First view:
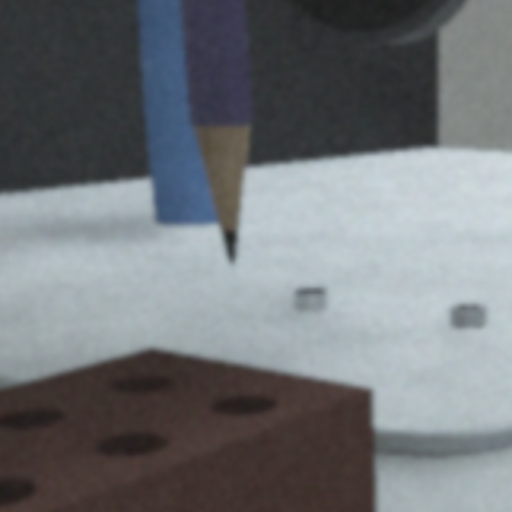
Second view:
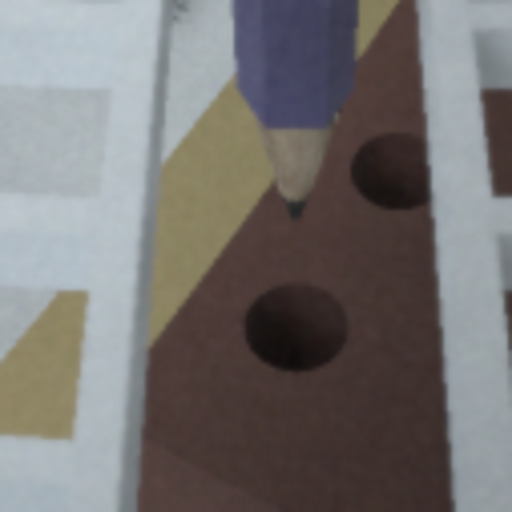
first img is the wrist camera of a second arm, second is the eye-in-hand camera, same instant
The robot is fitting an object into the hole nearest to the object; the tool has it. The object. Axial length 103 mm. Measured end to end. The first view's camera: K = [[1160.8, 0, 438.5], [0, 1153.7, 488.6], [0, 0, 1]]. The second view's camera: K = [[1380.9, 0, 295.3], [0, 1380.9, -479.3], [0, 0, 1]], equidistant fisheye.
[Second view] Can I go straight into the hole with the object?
Yes. It's lined up and straight, so guide it straight in.
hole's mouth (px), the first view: [243, 405]
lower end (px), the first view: [232, 263]
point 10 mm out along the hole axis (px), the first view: [238, 342]
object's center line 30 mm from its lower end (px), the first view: [215, 45]
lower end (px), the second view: [295, 216]
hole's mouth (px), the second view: [296, 327]
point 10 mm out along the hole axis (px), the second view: [296, 281]
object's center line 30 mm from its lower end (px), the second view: [295, 2]
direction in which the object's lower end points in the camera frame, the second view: [0.00, 0.87, 0.50]
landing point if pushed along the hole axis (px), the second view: [295, 325]
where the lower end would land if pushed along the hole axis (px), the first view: [243, 405]
